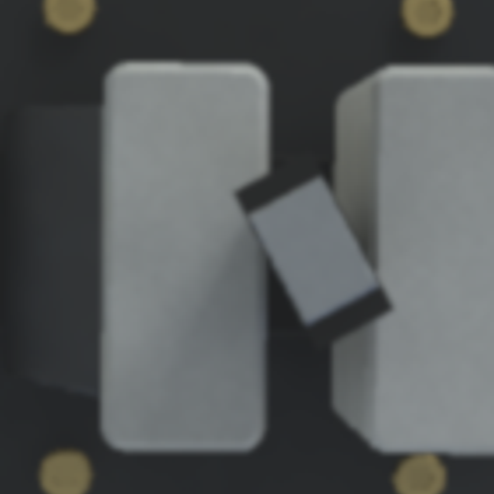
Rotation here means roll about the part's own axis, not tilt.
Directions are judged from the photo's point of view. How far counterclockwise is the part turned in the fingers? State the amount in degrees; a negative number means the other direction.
29

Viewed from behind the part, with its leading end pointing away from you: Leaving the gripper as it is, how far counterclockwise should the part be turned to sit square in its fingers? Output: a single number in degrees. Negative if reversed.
29

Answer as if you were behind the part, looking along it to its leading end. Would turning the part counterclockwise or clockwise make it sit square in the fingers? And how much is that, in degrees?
Counterclockwise, 29°
